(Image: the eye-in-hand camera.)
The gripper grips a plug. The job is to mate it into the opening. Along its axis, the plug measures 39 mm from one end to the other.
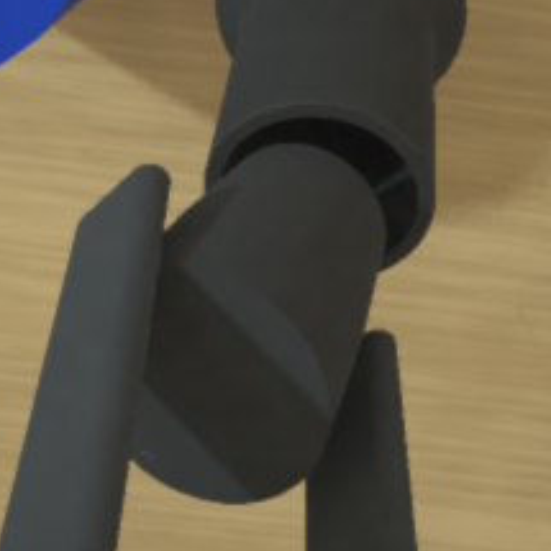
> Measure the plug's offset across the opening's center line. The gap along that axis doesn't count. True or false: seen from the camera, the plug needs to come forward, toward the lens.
True

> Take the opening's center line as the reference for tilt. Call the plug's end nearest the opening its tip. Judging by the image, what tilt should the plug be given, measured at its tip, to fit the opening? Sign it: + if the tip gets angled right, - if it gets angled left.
-13°

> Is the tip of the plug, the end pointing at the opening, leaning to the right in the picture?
Yes

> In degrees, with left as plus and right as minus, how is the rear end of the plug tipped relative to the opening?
+13°

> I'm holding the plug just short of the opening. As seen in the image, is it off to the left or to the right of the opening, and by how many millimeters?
To the left, 2 mm

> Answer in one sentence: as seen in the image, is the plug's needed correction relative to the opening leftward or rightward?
Its needed correction is rightward.

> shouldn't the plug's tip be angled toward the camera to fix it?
yes

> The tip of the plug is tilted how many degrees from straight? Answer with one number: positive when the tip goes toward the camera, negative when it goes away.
-11°

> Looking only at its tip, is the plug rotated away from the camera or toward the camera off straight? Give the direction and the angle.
Away from the camera, 11°
